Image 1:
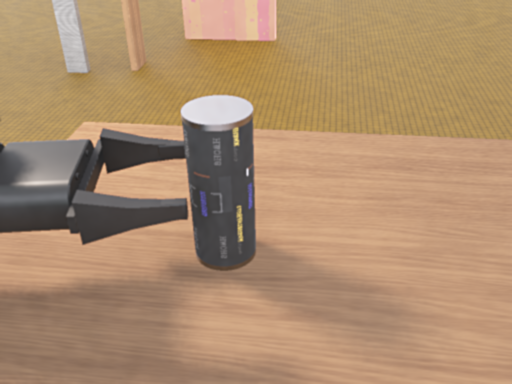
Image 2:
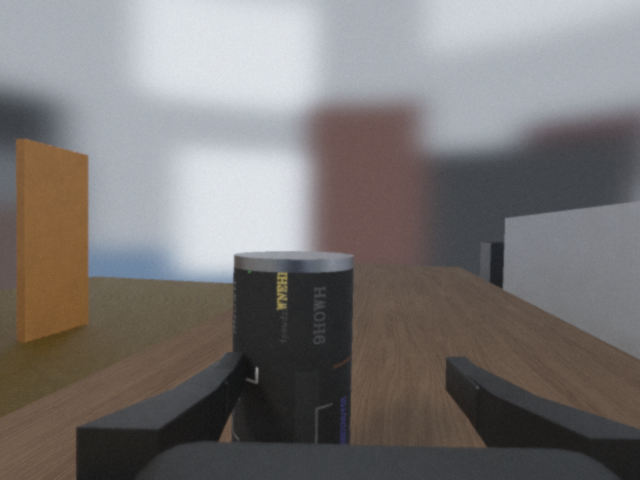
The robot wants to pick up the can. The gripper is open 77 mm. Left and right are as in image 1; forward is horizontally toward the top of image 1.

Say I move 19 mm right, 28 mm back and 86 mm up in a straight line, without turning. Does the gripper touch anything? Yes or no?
Yes
